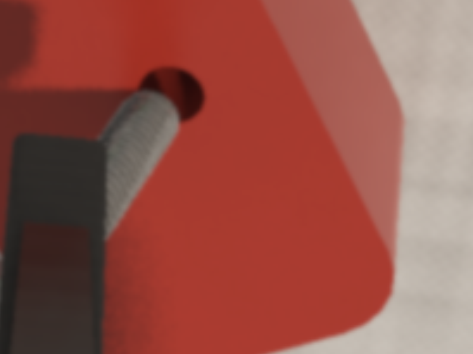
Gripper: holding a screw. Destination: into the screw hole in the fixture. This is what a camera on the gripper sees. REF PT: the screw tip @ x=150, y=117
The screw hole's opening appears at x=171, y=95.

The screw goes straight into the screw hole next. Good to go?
Not yet. Tilt the screw's back end 10.2° to the right and 6.4° away from the viewer, pivoting on its leading end. Shift the screw 1.4 mm to the right and 2.6 mm toward the viewer. Then slide it straight in.
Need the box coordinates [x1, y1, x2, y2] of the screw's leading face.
[122, 90, 179, 144]
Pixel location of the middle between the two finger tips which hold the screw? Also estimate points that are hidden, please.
x=49, y=249
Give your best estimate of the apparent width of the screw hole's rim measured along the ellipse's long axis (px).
68 px
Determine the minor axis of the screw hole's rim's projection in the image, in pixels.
56 px
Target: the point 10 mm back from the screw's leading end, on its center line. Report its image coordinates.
x=119, y=162
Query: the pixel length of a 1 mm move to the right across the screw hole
10.4
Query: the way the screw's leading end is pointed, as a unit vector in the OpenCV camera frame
[0.26, -0.49, 0.83]
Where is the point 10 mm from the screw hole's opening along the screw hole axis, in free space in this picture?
x=156, y=154
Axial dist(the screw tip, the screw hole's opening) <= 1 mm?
Yes
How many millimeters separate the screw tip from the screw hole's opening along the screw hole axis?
0.7 mm
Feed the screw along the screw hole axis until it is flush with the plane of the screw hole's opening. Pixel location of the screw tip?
x=151, y=113
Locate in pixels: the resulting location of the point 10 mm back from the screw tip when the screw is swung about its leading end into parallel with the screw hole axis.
x=135, y=177
